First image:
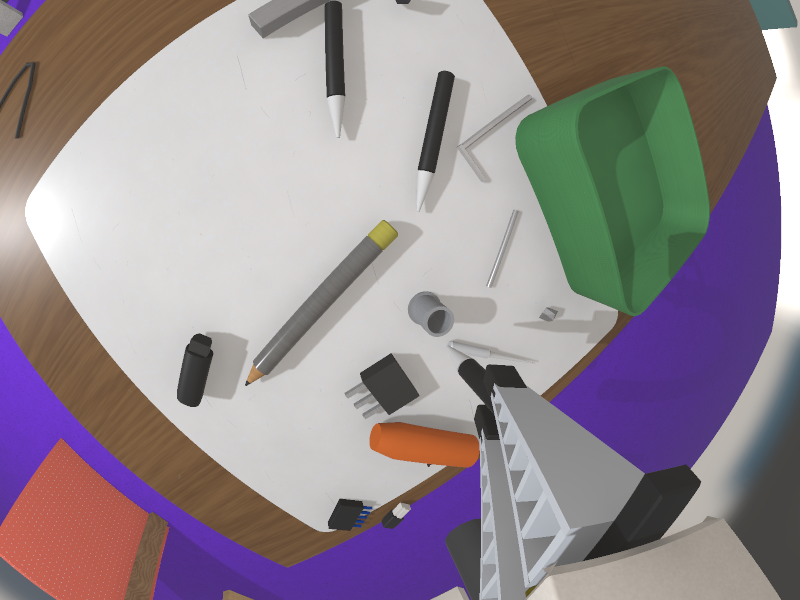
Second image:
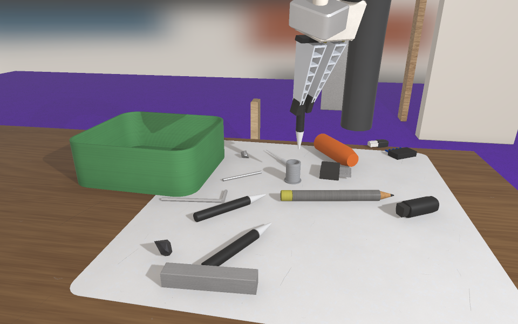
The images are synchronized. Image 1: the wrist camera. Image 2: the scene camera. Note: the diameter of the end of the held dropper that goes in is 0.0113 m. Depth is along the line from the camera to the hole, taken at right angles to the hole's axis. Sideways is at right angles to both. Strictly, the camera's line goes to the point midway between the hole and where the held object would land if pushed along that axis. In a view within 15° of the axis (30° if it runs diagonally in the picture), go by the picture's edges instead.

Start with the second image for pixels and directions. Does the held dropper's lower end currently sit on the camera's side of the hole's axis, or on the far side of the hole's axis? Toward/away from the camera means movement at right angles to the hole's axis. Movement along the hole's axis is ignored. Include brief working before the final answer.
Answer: The second image: tip at [298, 149], hole at [293, 161]
The first image: tip at [447, 346], hole at [439, 321]
Let g be the gap along the axis, d the offset away from the second image's camera, and s the offset to the right in the second image
s ≈ 6.6 mm
In the second image it looks 18.3 mm out along the axis: 0.92 g + 0.38 d = 18.3
In the first image it looks 13.6 mm out along the axis: 0.5 g + 0.85 d - 0.14 s = 13.6
Solving: g = 17.0 mm, d = 7.1 mm
Answer: far side
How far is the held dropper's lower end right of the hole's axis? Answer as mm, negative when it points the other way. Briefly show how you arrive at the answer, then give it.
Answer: Tip at [298, 149], hole at [293, 161]
Gap along the axis ≈ 16.9 mm
Pushed straight in, it lands at [298, 160]
Its miss has a component of 4.7 px right
Scale that way ≈ 0.71 px/mm
Offset = 4.7 / 0.71 = 6.6 mm
Answer: 6.6
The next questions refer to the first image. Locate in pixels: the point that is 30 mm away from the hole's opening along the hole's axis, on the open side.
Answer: [459, 340]
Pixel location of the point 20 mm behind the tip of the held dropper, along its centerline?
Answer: [462, 362]
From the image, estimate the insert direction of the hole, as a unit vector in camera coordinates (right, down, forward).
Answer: [-0.26, -0.28, 0.92]
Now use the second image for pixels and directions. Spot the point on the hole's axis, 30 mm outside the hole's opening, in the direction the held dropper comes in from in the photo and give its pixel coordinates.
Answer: [294, 141]
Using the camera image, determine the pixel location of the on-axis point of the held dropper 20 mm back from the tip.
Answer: [299, 135]
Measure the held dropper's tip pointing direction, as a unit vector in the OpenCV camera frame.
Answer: [-0.01, 0.93, 0.37]
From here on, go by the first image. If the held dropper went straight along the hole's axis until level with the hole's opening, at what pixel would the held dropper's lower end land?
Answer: [437, 336]
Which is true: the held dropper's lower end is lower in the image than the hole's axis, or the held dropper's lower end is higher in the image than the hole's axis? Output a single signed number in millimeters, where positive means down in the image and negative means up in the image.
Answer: 7.5
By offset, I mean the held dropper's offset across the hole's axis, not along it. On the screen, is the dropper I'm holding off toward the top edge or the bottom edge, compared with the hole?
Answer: bottom
